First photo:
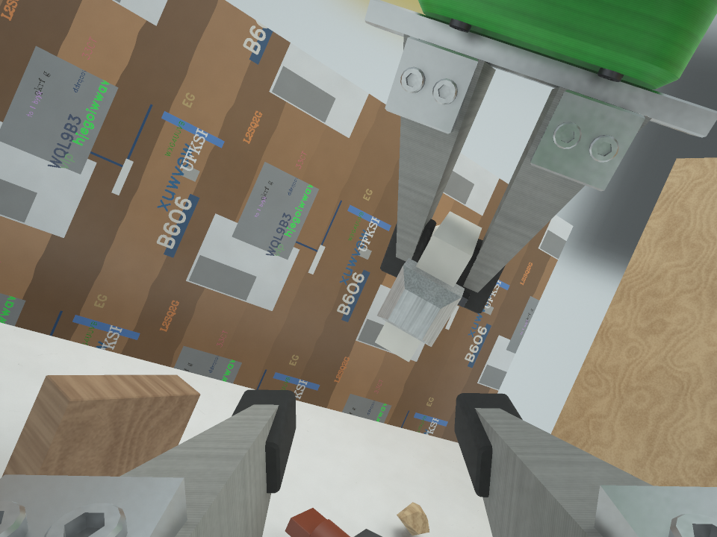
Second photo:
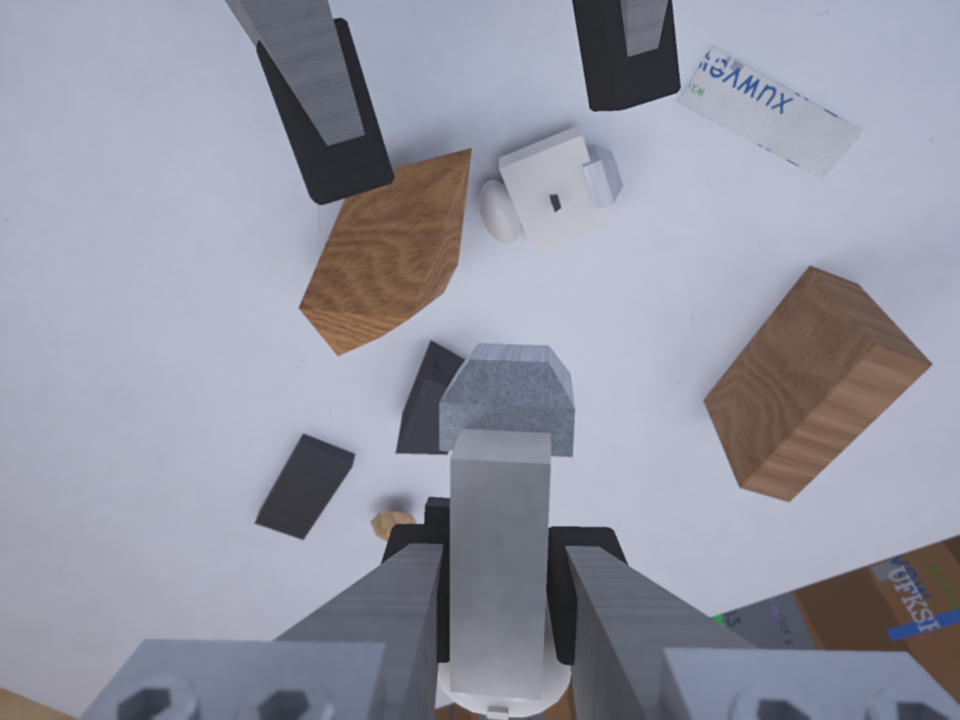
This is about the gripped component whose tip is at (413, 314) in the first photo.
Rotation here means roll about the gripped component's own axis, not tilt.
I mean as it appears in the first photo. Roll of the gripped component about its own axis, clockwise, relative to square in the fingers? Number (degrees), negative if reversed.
6
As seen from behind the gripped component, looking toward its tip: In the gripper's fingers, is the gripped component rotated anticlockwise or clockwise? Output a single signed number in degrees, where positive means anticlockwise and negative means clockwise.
6
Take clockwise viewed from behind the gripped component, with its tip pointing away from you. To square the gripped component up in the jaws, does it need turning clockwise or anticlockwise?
clockwise
